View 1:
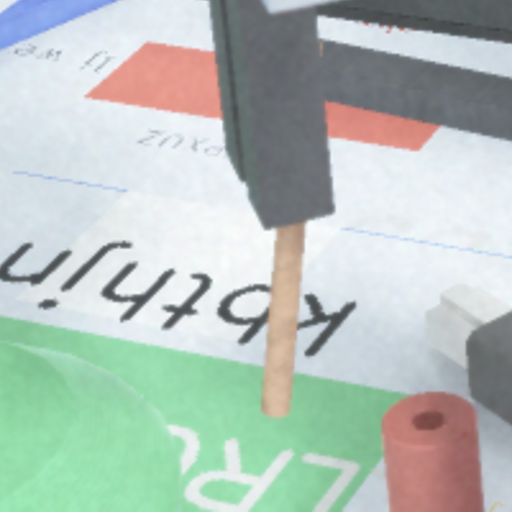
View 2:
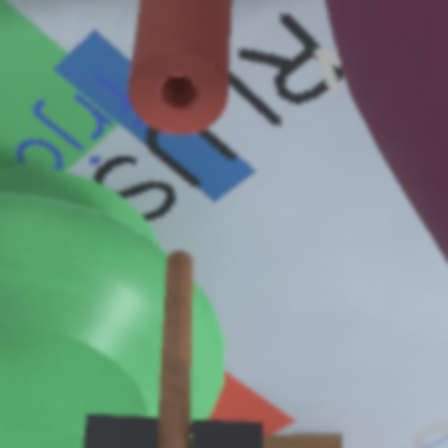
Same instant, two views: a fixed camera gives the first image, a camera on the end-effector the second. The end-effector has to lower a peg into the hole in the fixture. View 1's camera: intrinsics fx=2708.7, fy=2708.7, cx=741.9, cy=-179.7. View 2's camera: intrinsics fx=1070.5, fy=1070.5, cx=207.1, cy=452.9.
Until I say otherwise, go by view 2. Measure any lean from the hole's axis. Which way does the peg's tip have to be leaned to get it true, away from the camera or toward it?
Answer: Toward
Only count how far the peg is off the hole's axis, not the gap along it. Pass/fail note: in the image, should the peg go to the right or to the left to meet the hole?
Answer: To the left
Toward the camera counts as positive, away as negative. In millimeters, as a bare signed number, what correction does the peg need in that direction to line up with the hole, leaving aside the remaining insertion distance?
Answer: 22.2
